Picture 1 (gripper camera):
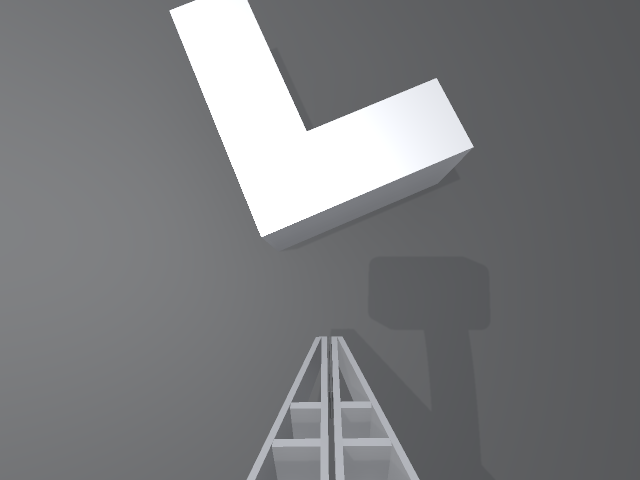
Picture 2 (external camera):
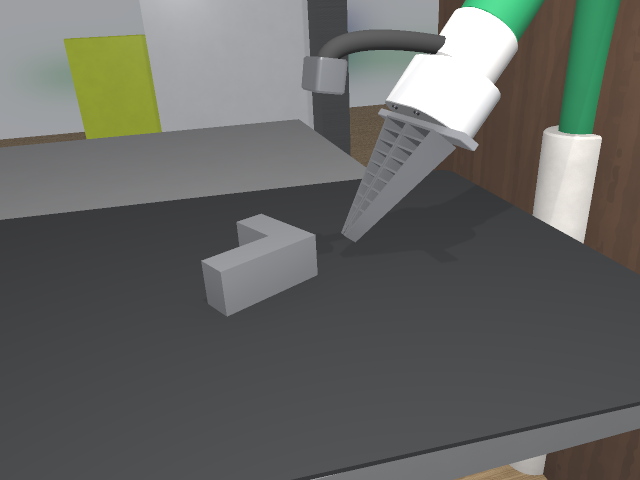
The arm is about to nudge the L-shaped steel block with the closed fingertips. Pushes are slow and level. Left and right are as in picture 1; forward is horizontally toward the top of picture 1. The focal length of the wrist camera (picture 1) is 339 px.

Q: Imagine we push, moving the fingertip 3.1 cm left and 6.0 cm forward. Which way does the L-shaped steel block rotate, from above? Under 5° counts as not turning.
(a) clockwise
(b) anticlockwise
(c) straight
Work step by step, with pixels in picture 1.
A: The push goes from [329, 349] to [241, 171].
In picture 1, it goes mostly up.
The center of mass is at [301, 139].
The push's line passes left of the center of mass.
Pushing up, left of the center of mass, turns it clockwise.
Answer: a

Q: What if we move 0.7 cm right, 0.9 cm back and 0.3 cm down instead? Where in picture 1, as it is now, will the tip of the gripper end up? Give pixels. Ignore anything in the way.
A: [350, 376]
